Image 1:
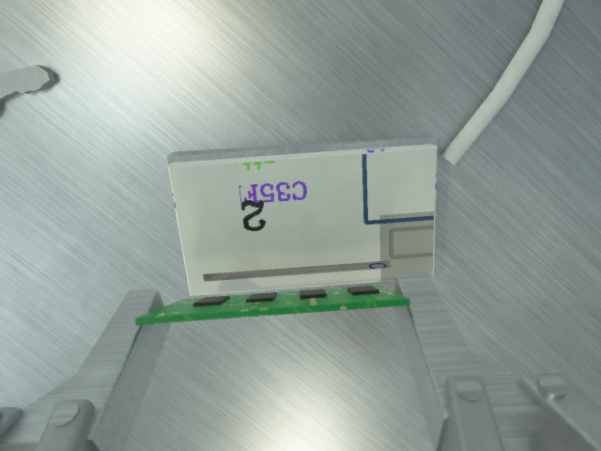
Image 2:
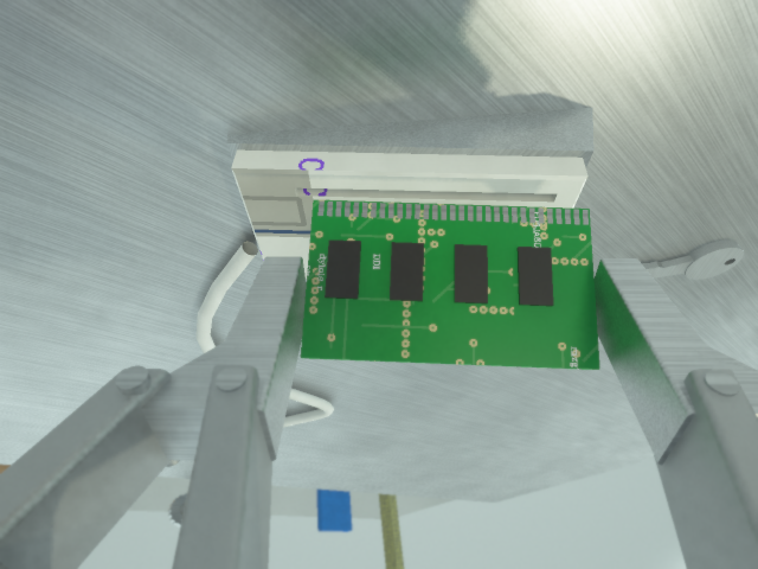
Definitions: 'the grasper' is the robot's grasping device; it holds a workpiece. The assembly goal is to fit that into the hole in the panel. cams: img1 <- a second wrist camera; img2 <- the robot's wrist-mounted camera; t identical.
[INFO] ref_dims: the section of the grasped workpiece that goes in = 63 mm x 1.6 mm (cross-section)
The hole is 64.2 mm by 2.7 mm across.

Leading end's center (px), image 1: (282, 294)
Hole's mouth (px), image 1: (298, 271)
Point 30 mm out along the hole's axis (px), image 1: (298, 317)
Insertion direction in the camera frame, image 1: [-0.02, -0.28, 0.96]
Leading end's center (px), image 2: (450, 205)
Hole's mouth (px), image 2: (424, 195)
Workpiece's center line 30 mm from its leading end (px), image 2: (449, 335)
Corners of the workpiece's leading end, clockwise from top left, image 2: (318, 199), (584, 208), (581, 210), (319, 202)
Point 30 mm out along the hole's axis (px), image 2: (426, 297)
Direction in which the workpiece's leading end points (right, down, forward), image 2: [0.04, -0.97, 0.24]
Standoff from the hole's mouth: 7.4 mm
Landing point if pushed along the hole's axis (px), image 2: (448, 182)
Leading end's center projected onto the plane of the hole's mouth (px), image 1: (283, 284)
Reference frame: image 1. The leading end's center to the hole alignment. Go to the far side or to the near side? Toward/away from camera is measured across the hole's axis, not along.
Near side
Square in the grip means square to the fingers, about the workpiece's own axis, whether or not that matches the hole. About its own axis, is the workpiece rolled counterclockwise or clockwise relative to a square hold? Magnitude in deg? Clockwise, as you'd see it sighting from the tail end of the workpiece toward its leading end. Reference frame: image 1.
0°
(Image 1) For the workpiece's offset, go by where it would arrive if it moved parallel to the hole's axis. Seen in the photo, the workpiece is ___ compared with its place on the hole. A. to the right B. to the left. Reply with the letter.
B
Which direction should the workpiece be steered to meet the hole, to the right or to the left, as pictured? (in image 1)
It should be steered to the right.
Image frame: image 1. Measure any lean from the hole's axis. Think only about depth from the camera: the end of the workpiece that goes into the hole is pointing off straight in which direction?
Away from the camera
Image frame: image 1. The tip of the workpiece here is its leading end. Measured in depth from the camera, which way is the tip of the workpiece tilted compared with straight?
Away from the camera
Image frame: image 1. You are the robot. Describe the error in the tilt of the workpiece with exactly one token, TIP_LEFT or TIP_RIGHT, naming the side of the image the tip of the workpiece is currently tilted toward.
TIP_RIGHT
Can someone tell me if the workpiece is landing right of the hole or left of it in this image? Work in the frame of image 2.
It's landing right of it.
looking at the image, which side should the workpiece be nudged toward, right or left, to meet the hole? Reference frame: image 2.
left
